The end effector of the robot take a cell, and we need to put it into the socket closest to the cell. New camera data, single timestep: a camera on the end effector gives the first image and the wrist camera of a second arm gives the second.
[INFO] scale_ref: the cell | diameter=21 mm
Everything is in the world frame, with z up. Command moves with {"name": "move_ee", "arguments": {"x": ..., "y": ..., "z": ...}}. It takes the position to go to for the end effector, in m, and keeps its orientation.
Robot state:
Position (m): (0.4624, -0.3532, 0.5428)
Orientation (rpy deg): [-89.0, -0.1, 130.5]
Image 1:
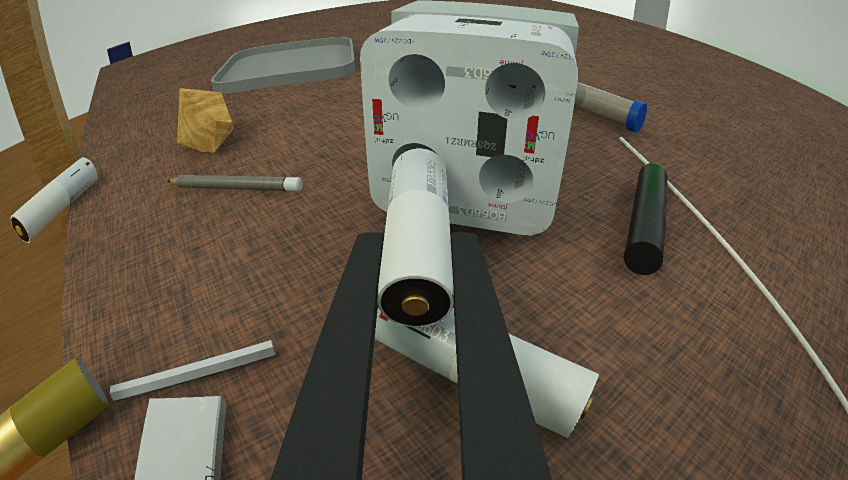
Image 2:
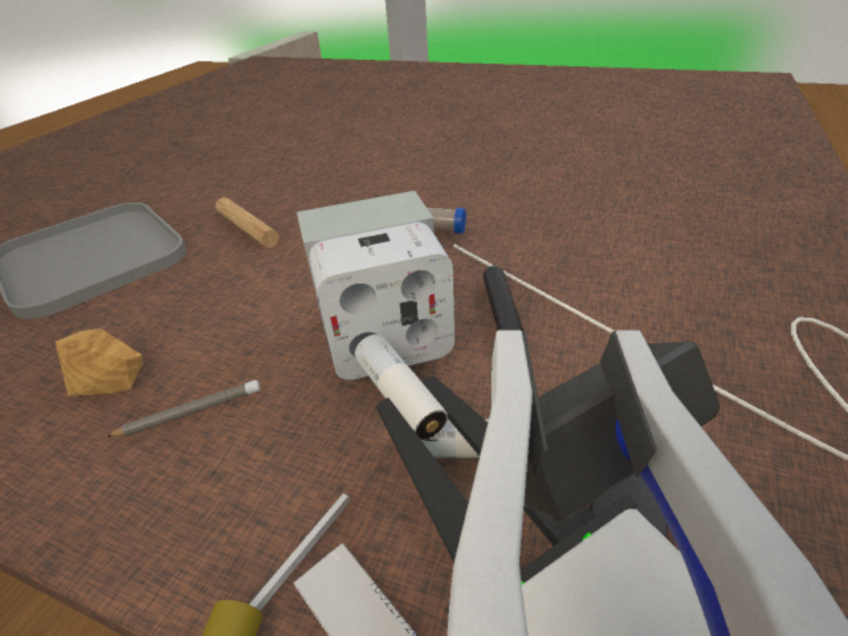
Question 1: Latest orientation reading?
[-89.0, -0.1, 130.5]
